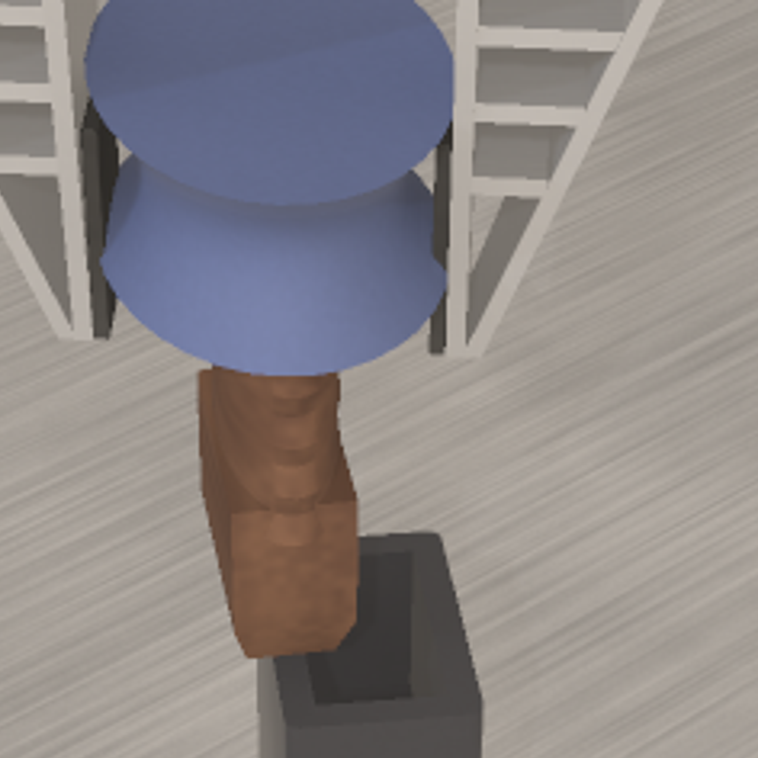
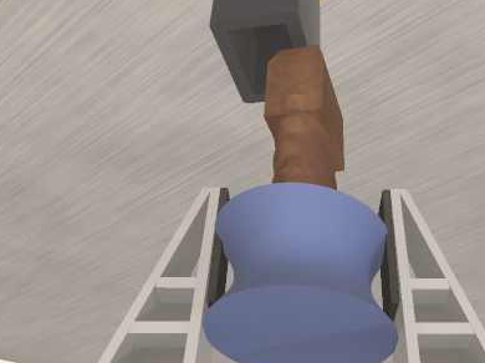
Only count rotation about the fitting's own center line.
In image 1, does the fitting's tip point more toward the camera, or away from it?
away

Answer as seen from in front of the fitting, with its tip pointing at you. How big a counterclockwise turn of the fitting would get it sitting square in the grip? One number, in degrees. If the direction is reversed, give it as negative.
+14

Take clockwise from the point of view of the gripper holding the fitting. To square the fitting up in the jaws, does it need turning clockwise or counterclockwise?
clockwise
